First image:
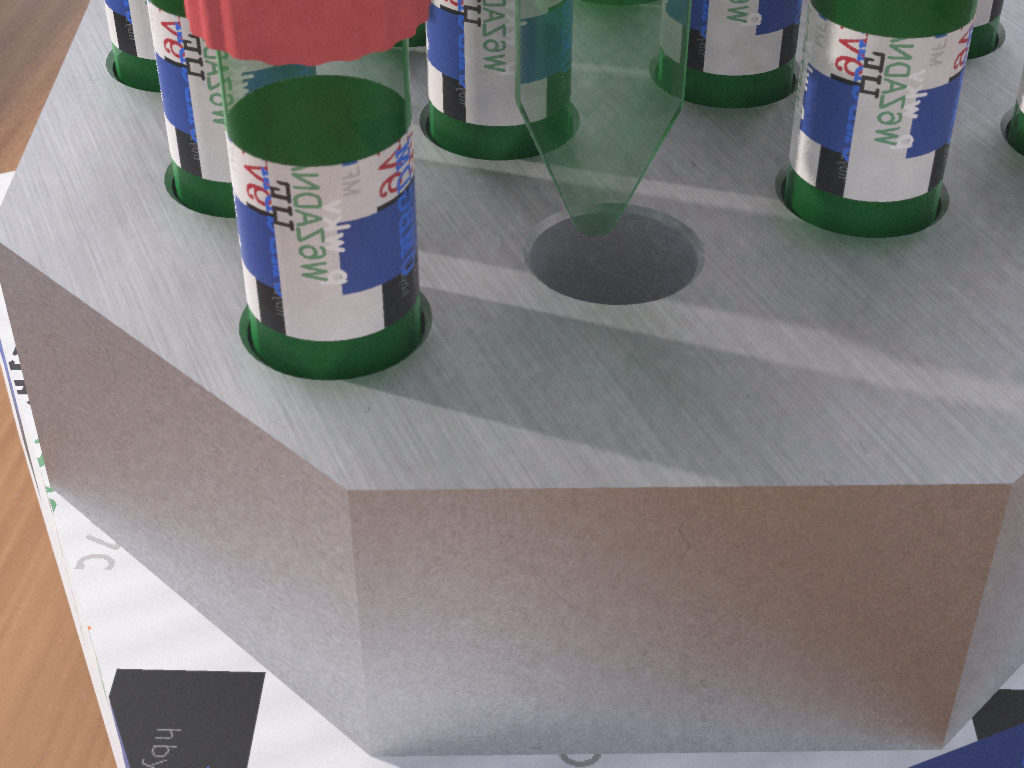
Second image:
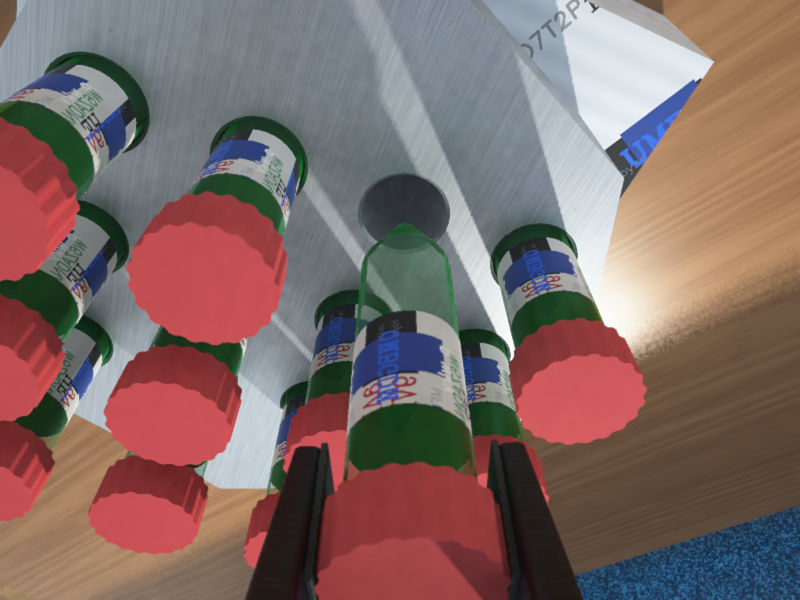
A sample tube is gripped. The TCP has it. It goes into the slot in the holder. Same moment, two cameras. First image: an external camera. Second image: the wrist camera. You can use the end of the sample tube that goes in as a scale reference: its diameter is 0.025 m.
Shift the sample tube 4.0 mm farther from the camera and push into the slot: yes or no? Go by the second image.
No. That move goes the wrong way. Move the sample tube 4.0 mm closer to the camera. Then guide it straight in.
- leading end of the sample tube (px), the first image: (594, 225)
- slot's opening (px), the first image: (613, 251)
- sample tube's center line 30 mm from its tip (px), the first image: (601, 50)
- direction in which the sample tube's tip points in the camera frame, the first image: [0.00, 0.78, 0.63]
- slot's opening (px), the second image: (404, 215)
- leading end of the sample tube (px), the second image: (405, 231)
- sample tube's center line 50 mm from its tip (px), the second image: (407, 336)
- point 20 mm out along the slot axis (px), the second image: (404, 249)
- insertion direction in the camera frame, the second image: [0.00, -0.60, 0.80]
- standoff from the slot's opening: 3.2 mm
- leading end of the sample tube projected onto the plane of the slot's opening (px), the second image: (404, 226)
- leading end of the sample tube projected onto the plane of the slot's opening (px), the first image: (593, 242)
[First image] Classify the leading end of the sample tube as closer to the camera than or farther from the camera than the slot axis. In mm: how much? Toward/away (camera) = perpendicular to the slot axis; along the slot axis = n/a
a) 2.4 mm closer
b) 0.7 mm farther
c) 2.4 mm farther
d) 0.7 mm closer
c
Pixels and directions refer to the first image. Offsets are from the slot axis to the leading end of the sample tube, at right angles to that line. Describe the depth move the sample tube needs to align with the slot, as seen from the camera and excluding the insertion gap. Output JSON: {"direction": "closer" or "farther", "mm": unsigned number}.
{"direction": "closer", "mm": 2.4}
